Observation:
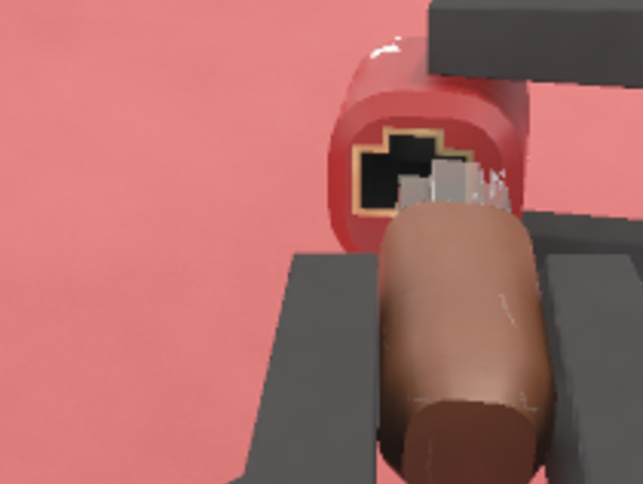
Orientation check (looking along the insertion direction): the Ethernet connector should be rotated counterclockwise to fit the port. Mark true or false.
True
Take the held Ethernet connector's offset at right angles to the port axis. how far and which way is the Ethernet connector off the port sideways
4.6 mm right
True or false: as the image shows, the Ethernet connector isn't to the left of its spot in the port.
True
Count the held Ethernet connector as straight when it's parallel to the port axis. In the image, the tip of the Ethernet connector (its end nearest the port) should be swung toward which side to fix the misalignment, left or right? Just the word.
right
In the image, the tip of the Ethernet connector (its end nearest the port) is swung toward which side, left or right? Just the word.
left
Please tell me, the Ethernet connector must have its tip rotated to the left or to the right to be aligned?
To the right.
